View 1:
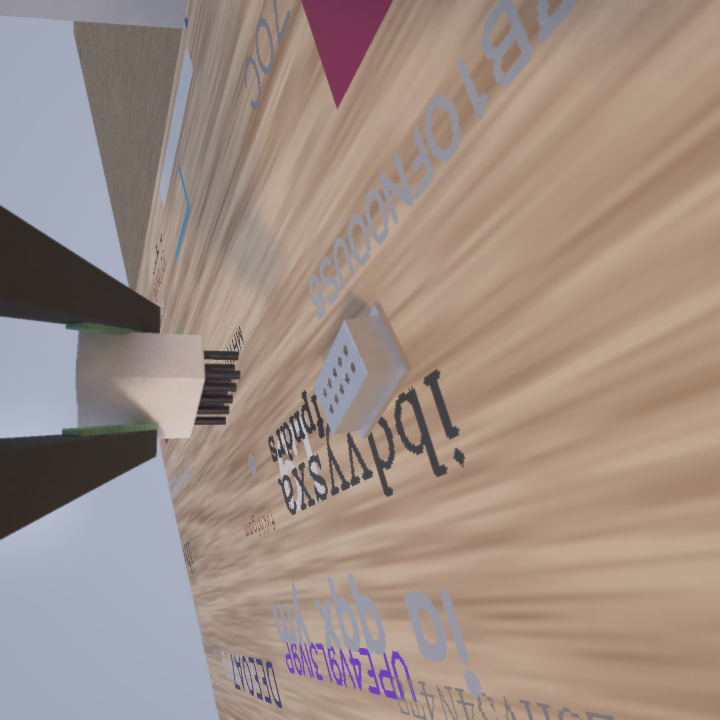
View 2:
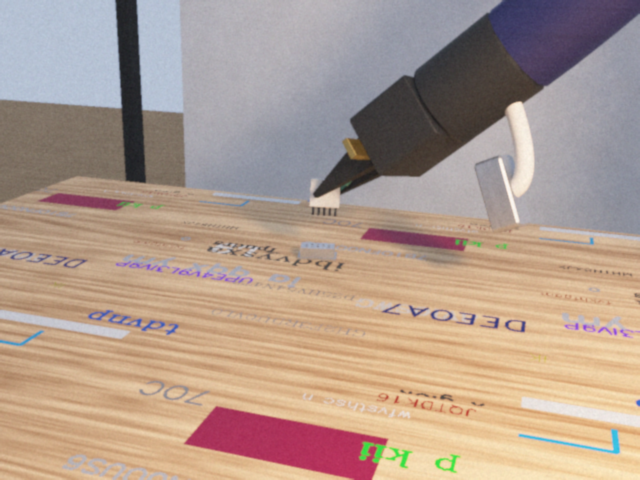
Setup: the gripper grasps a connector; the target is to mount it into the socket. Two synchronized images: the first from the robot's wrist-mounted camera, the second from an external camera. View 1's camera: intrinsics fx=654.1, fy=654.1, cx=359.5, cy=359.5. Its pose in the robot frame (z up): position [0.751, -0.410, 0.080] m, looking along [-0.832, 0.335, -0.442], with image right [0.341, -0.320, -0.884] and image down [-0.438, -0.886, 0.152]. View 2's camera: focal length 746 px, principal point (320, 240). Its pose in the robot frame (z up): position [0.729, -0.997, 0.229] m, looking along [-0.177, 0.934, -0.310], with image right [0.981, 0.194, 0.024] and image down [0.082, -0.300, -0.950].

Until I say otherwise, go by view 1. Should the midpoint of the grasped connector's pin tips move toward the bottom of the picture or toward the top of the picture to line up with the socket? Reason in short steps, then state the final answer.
Leading end at (231, 389), socket at (337, 380)
Gap along the axis ≈ 28.9 mm
Pushed straight in, it lands at (342, 369)
Its miss has a component of 10.0 px toward the top of the picture
Scale that way ≈ 3.91 px/mm
Offset = 10.0 / 3.91 = 2.6 mm
Final answer: Down
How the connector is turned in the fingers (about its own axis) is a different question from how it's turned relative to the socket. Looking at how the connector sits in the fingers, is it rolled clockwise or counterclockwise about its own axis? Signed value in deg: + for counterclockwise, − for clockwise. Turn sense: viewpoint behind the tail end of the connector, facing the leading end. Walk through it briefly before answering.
Across its leading end, its midline runs from (230, 377) to (232, 402)
Square in the fingers, that would run from (231, 374) to (231, 404)
So it's rolled about 32° counterclockwise
Final answer: +32
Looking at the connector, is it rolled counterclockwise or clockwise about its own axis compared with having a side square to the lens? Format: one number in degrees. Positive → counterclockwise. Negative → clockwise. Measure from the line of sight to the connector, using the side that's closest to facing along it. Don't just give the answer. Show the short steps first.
Across its leading end, its midline runs from (230, 377) to (232, 402)
Square to the camera, that would run from (231, 374) to (231, 404)
So it's rolled about 32° counterclockwise
Final answer: +32
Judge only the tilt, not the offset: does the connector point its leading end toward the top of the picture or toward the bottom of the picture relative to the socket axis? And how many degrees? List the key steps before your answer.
Leading end at (231, 389)
30 mm back along its center line: (92, 387)
If it were straight, that would be at (94, 413)
The difference has a component of 26.4 px toward the top of the picture
At about 4.65 px/mm, that's 26.4 / 4.65 = 5.7 mm
Its tail end leans asin(5.7 / 30) = 11° that way, so its leading end points toward the bottom of the picture
Final answer: Down, 11°
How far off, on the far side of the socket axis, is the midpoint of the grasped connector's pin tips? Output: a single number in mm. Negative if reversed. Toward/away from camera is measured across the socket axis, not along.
-4.3
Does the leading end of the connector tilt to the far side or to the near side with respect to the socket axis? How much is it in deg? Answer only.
Near side, 5°
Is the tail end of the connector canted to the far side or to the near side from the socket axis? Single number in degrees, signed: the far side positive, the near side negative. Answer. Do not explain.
+5
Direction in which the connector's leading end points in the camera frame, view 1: [0.93, 0.03, 0.36]
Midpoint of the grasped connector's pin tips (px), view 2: (324, 215)
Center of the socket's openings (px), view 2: (317, 245)
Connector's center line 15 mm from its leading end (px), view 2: (324, 199)
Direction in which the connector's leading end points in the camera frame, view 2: [-0.06, 0.99, 0.11]
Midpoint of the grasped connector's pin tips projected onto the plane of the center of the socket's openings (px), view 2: (323, 245)
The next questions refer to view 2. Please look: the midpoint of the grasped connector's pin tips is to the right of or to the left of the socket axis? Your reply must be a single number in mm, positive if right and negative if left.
+5.0
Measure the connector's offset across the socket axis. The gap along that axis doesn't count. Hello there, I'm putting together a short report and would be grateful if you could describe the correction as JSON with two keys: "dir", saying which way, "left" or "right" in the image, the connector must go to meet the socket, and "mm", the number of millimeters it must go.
{"dir": "left", "mm": 5.0}
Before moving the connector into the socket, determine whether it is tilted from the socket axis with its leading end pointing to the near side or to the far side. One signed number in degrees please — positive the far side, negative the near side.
-12
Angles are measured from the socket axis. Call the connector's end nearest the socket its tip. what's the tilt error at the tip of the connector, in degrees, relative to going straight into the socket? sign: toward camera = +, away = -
+12°
